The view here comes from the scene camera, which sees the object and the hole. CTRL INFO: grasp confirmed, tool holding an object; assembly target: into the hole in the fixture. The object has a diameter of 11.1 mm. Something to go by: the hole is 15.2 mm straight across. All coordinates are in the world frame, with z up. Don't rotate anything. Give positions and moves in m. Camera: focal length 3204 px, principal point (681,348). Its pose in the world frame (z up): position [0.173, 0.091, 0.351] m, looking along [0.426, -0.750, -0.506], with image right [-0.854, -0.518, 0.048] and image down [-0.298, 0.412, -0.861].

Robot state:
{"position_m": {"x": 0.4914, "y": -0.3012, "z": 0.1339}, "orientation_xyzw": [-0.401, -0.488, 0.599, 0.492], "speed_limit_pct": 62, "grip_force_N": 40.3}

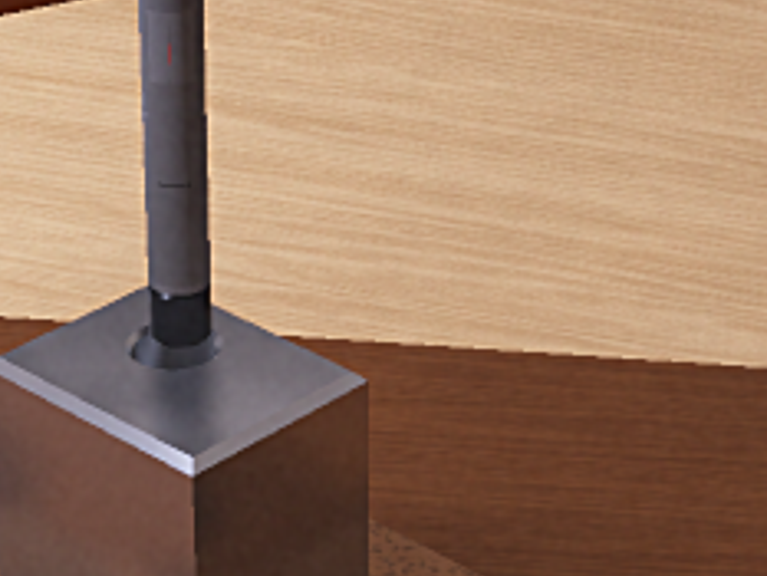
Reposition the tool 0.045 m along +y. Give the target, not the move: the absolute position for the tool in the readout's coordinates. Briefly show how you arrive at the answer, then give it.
Now at {"x": 0.4914, "y": -0.3012, "z": 0.1339}
Move by {"x": 0.0000, "y": 0.0450, "z": 0.0000}
x: 0.4914 + 0.0000 = 0.4914
y: -0.3012 + 0.0450 = -0.2562
z: 0.1339 + 0.0000 = 0.1339
=> {"x": 0.4914, "y": -0.2562, "z": 0.1339}

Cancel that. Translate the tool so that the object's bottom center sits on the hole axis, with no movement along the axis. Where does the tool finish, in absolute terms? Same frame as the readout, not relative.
{"x": 0.4915, "y": -0.2992, "z": 0.1339}

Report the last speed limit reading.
62%
